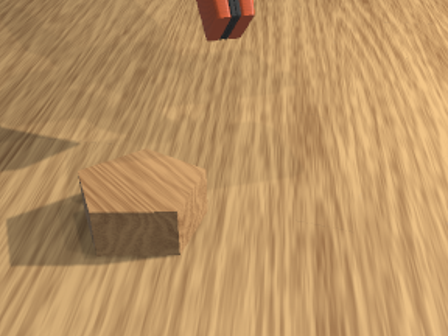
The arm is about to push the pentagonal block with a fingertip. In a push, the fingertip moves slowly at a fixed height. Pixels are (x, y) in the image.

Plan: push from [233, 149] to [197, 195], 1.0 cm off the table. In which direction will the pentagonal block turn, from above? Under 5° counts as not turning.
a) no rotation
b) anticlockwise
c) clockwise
c
